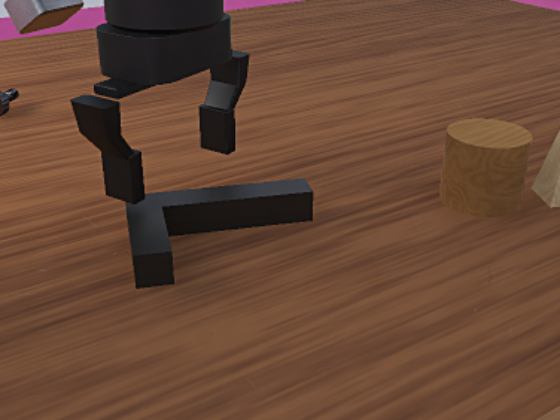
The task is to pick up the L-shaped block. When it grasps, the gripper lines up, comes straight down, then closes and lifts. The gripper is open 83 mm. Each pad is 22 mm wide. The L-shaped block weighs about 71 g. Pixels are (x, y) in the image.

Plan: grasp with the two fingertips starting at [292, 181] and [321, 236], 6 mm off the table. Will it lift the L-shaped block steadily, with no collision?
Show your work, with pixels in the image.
Way in: clear.
The fingers overlap it by 16 mm from their tips.
Width at the pads: 21 mm
Once gripped, the pads press on it head-on.
Weight: about 71 g
Center of mass: [198, 219], 71 mm horizontally from the middle of where it's gripped
The pads can hold that.
Answer: Yes
